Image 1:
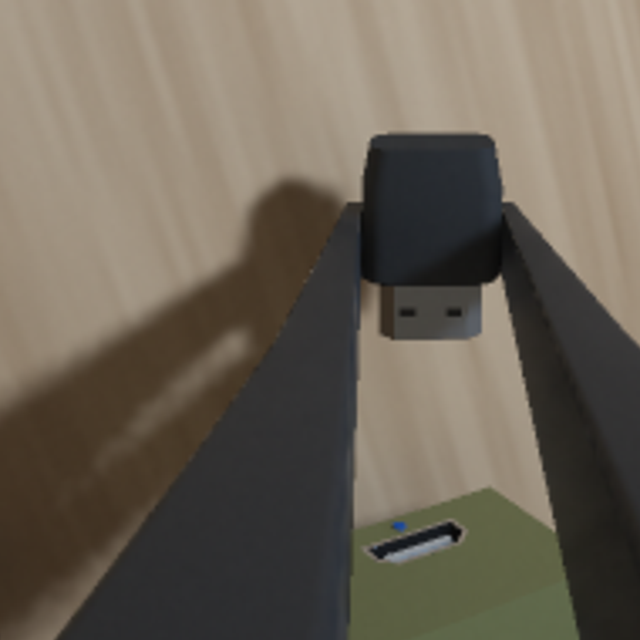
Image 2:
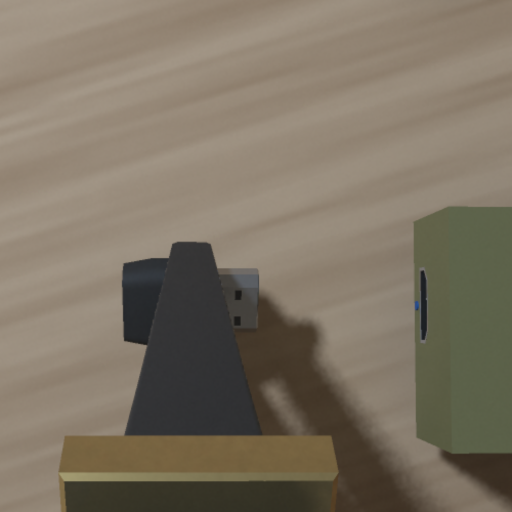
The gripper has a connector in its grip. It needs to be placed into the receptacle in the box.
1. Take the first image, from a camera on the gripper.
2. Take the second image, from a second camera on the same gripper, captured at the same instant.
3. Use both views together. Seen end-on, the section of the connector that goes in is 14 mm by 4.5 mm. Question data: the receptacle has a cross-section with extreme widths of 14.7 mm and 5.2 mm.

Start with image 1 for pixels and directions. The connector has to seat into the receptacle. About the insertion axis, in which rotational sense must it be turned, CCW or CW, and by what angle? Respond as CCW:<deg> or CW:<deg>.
CCW:31.3
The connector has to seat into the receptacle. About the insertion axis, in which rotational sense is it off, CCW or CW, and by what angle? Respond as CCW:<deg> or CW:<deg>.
CW:31.3
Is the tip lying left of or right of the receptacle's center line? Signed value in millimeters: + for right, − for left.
0.9
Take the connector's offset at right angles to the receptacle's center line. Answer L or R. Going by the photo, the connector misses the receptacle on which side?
R
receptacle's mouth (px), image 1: (419, 543)
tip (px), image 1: (430, 334)
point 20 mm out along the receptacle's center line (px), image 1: (421, 429)
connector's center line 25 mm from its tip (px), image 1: (432, 162)
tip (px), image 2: (257, 302)
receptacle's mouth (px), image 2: (423, 305)
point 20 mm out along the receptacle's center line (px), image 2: (329, 305)
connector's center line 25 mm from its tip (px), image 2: (138, 302)
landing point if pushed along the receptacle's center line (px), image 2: (424, 302)
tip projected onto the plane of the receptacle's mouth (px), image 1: (425, 545)
